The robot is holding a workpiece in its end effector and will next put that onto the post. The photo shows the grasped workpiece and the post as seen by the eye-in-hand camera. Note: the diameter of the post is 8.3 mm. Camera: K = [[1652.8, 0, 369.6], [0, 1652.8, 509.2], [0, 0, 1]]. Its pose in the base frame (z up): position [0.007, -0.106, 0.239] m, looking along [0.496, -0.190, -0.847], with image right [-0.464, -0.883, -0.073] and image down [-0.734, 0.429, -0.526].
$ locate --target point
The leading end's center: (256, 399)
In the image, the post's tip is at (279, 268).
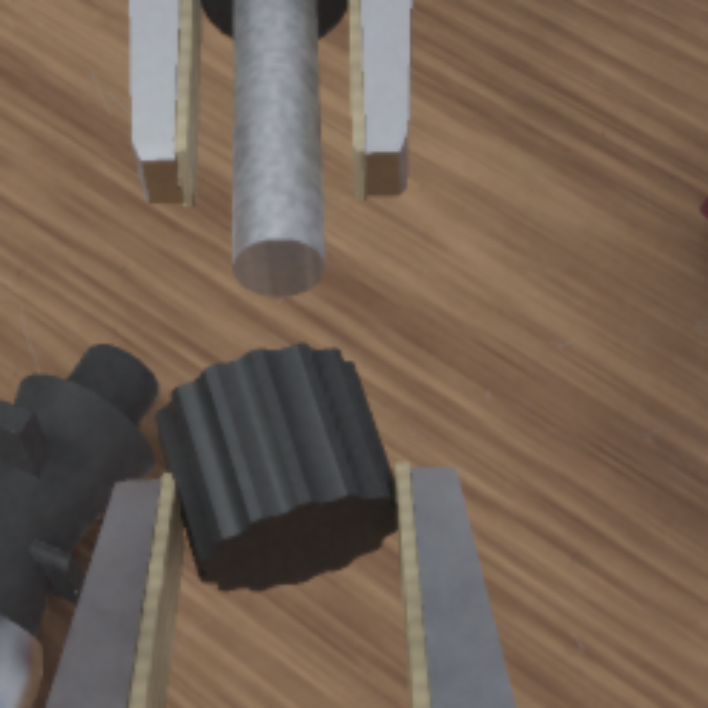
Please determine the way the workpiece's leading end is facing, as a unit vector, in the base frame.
[0.97, -0.18, 0.19]
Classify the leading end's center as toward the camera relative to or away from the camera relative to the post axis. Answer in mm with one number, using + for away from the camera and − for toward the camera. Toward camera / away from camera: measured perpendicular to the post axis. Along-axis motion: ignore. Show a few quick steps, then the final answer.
Leading end at (256, 399), post at (279, 268)
Gap along the axis ≈ 12.7 mm
Pushed straight on, it lands at (255, 282)
Its miss has a component of 13.8 px away from the camera
Scale that way ≈ 6.93 px/mm
Offset = 13.8 / 6.93 = 2.0 mm
So: 2.0
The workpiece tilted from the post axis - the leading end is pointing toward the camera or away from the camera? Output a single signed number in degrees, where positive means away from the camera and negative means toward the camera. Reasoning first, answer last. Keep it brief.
If it were straight, the workpiece would be seen about 56° from end-on
It's seen about 64° from end-on
Its rear end leans 64 - 56 = 8° away from the camera, so its leading end points toward the camera
So: -8
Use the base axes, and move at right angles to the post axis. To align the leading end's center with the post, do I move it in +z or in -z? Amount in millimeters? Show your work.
Move right ≈ 2.1 mm, along [-0.42, -0.90, -0.12]
Move away from the camera ≈ -2.0 mm, along [0.08, 0.09, -0.99]
z: 2.1 × -0.12 + -2.0 × -0.99 = 1.7 mm
So: +z, 1.7 mm
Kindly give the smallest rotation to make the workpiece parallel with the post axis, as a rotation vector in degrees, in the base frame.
[4, 8, -15]
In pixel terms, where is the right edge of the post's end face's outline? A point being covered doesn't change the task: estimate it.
(325, 268)
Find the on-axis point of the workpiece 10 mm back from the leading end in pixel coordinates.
(288, 501)
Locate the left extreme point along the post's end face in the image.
(232, 268)
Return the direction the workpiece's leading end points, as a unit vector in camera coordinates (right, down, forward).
[-0.30, -0.89, 0.36]
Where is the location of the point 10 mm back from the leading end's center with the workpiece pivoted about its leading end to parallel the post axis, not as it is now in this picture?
(256, 498)
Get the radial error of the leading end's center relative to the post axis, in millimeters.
2.9 mm
